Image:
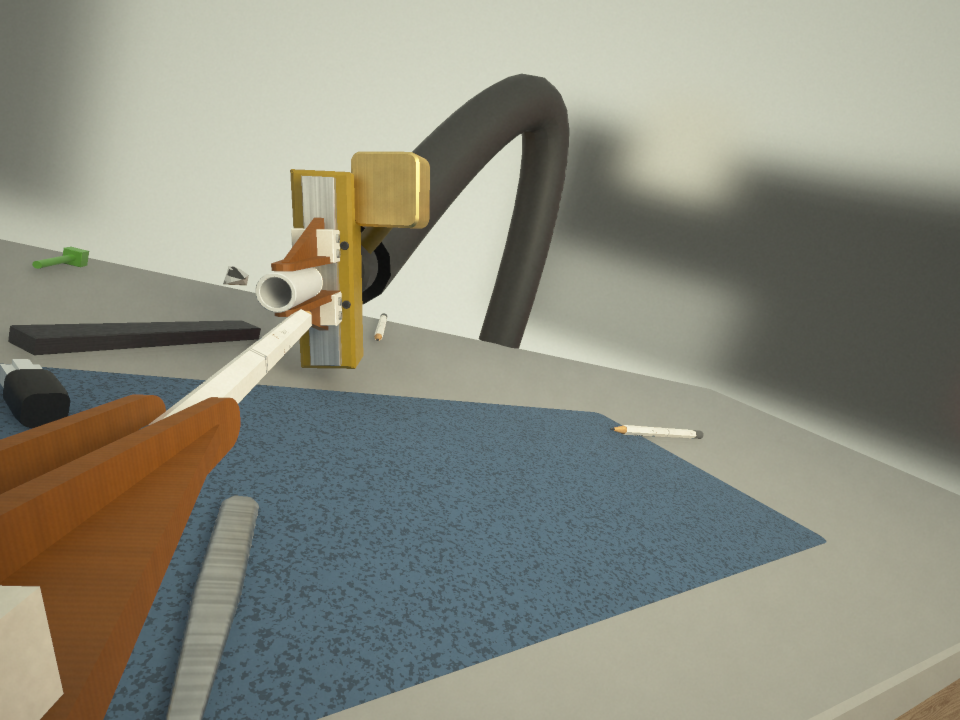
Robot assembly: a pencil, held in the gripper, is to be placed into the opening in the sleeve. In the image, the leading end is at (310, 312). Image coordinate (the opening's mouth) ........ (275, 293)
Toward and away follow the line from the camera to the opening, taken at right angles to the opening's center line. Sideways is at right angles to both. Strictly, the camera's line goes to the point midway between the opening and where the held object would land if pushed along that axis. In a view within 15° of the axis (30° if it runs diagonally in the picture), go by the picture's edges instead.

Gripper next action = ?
Swing the pencil's back end 2° up in the image and 4° farther from the camera, pivoting on its leading end. Shift the pencil 13 mm up in the image and 9 mm farther from the camera. Then guide it straight in.
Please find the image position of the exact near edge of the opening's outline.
(289, 286)
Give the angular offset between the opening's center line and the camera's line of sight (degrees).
19
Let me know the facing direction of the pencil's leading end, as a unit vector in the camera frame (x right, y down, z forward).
[-0.15, -0.26, 0.95]
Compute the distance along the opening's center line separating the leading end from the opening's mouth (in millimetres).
0
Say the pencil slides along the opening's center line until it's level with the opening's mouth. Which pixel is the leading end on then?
(310, 312)
